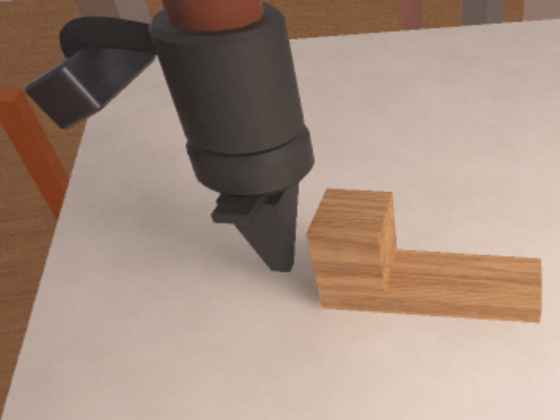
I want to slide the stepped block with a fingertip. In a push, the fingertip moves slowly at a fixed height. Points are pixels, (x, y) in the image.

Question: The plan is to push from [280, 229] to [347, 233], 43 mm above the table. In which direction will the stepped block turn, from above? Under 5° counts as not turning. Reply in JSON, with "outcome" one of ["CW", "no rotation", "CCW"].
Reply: {"outcome": "no rotation"}
